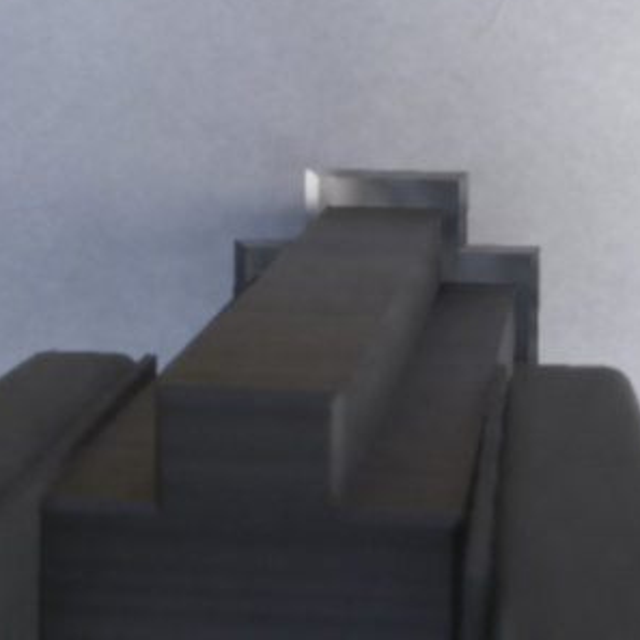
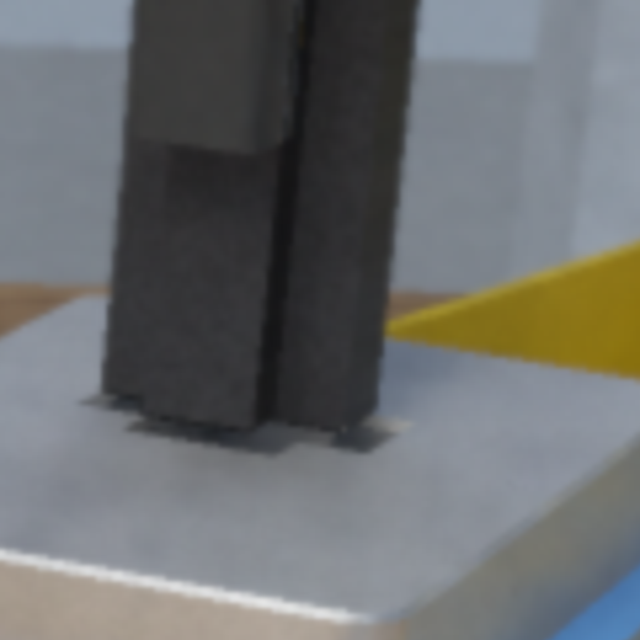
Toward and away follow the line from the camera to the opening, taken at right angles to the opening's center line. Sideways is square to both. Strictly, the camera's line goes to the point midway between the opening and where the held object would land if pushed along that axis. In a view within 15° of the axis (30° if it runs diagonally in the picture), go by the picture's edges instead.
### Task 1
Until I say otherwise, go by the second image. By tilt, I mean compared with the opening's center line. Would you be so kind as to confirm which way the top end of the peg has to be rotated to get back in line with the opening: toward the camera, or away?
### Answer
Toward
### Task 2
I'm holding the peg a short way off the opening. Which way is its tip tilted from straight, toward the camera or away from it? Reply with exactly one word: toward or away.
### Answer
toward
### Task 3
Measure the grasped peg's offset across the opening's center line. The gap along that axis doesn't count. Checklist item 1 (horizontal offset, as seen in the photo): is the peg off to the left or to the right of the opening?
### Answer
Left
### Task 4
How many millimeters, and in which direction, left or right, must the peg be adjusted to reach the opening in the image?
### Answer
1 mm, right
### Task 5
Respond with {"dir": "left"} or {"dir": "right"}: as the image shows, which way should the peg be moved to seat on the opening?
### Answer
{"dir": "right"}
